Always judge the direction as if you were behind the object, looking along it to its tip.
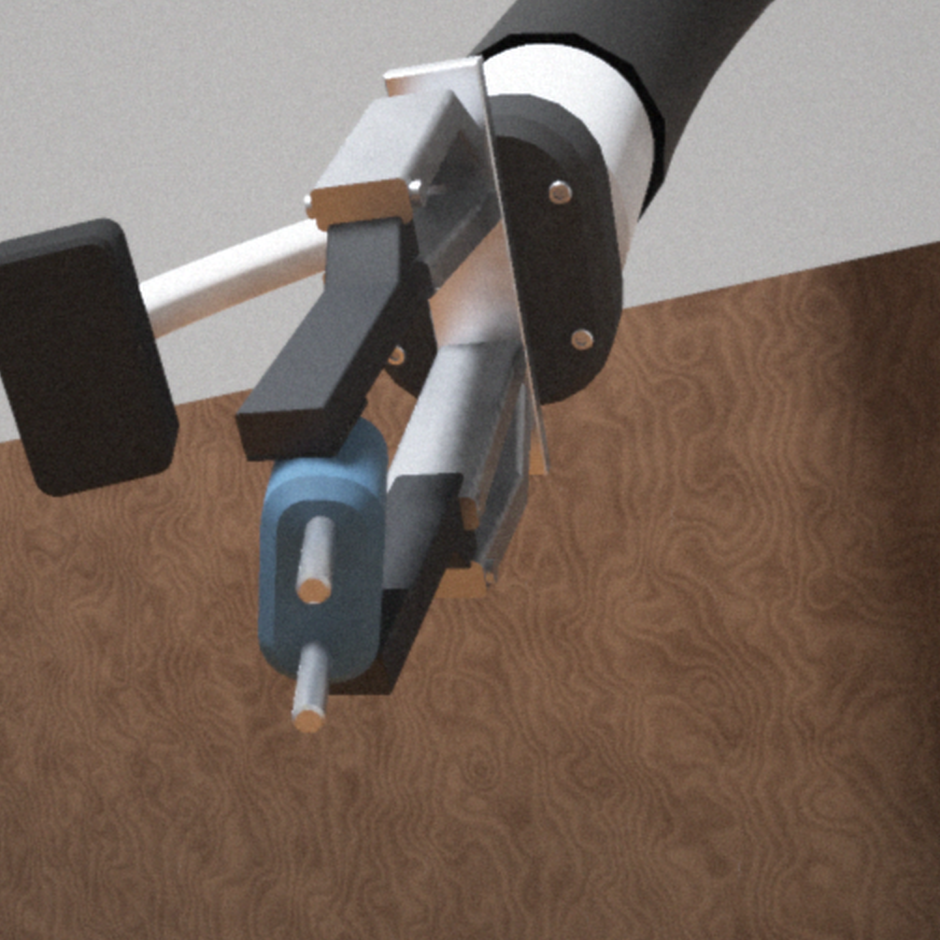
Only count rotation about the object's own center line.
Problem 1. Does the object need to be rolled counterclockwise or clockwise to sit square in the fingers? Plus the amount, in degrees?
Clockwise, 14 degrees

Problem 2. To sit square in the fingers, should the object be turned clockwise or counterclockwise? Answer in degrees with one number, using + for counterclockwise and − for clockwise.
-14

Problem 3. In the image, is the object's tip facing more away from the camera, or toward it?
Toward
